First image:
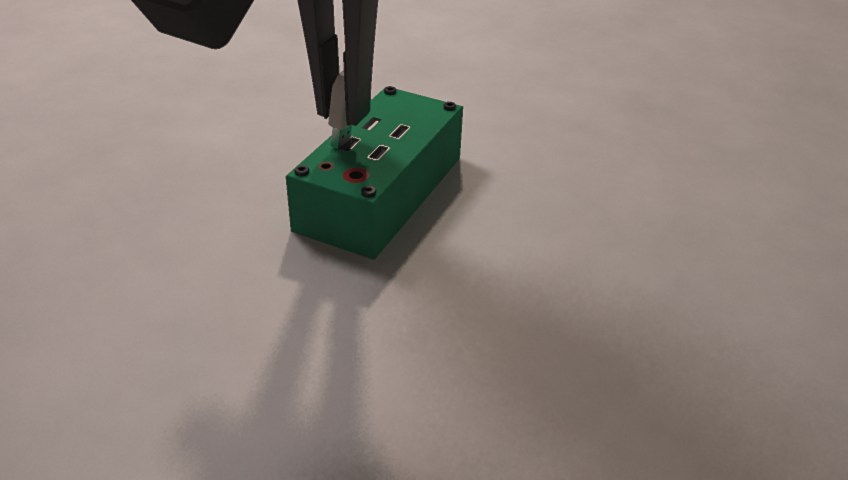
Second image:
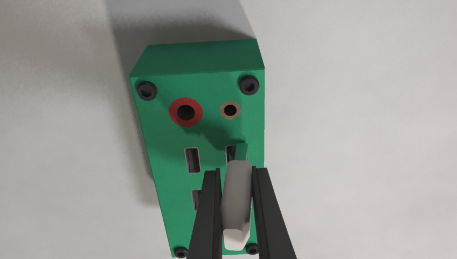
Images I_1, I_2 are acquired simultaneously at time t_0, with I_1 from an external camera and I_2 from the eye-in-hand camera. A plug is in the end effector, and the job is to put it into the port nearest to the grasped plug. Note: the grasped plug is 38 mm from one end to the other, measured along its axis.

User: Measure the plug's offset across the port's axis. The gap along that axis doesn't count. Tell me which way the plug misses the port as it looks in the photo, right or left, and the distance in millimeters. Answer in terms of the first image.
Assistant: Left, 5 millimeters

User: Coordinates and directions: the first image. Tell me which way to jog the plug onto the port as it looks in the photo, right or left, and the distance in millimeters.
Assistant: Right, 5 millimeters

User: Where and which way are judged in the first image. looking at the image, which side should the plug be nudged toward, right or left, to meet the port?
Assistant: right

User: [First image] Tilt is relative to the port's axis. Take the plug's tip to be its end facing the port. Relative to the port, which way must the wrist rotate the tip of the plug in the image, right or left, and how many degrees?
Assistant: Right, 8 degrees

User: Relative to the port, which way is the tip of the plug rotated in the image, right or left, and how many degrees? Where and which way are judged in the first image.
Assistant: Left, 8 degrees
